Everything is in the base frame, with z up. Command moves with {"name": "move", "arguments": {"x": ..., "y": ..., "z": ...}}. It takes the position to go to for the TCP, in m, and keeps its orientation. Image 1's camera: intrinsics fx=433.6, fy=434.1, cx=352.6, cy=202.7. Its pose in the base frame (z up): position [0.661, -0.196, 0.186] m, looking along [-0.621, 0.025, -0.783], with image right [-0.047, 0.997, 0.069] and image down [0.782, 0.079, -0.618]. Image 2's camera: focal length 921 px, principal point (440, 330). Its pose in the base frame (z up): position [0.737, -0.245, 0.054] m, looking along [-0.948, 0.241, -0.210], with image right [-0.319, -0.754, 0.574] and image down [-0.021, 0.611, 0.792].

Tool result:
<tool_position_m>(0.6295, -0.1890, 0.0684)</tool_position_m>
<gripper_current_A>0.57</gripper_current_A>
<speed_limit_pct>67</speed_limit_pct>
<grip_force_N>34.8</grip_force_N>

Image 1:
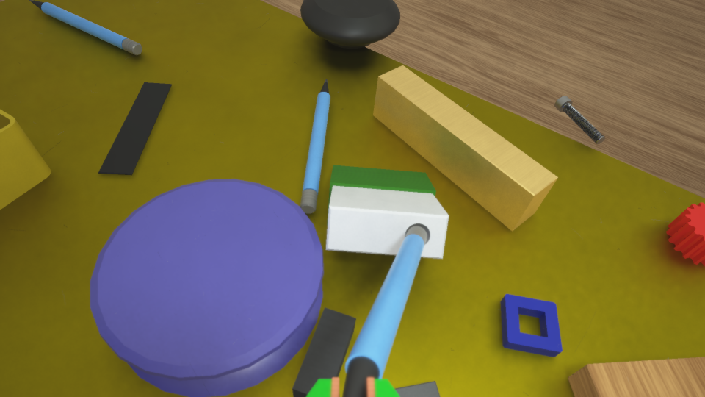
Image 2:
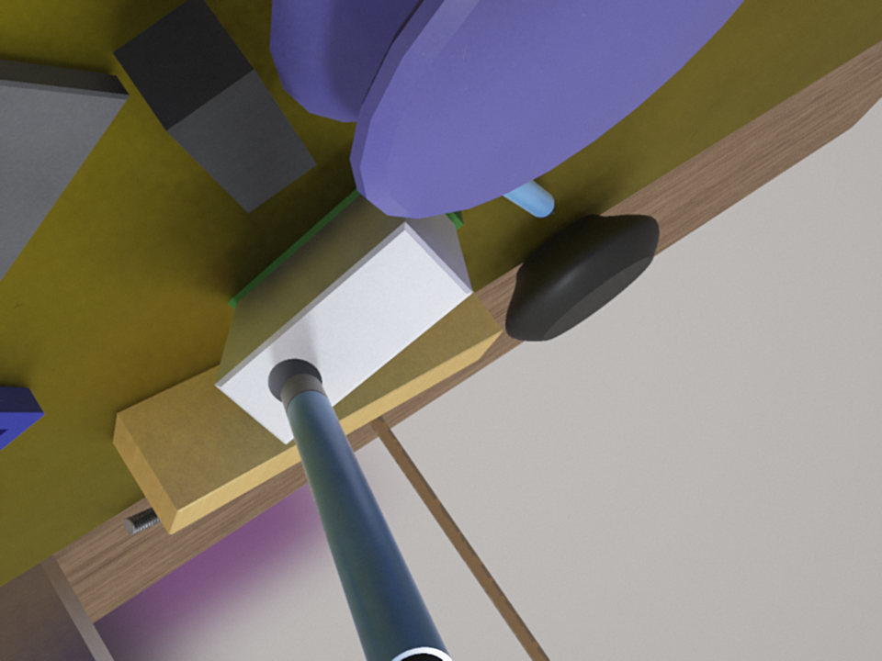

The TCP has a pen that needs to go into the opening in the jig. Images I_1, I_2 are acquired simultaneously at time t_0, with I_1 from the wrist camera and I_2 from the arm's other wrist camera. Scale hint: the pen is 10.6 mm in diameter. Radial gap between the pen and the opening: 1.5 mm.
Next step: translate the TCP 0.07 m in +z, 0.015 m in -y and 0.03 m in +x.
{"name": "move", "arguments": {"x": 0.6595, "y": -0.2040, "z": 0.1384}}
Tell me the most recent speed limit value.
67%
